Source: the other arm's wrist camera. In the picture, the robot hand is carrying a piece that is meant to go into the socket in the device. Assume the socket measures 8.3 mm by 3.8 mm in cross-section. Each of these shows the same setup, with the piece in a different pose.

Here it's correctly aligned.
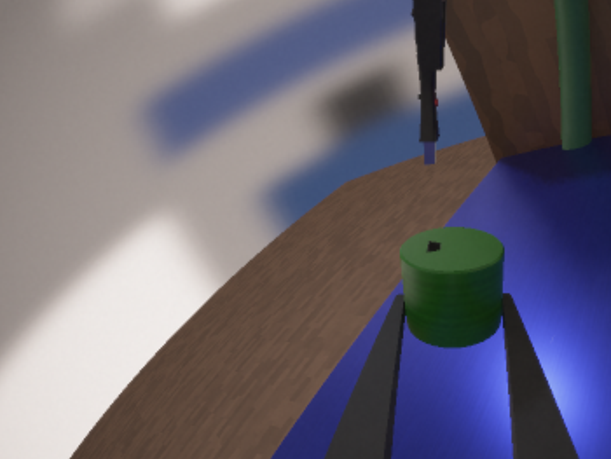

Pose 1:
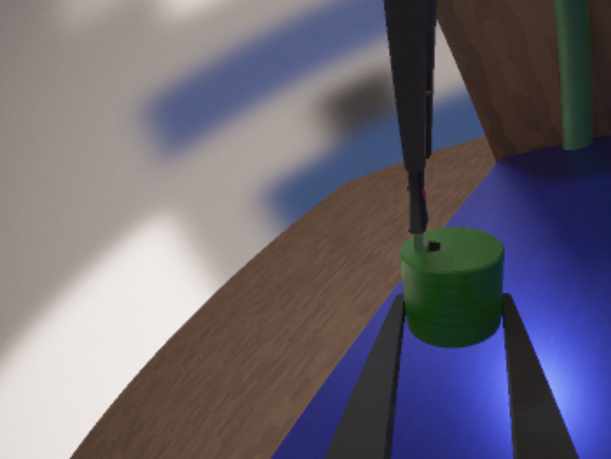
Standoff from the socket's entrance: 0.2 mm
